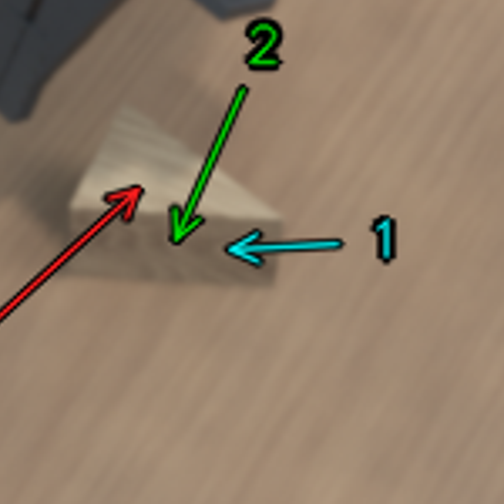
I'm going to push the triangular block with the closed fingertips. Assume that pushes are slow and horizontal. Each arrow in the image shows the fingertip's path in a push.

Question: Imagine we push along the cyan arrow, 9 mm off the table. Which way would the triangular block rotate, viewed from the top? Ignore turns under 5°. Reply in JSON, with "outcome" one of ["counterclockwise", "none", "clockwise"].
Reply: {"outcome": "clockwise"}
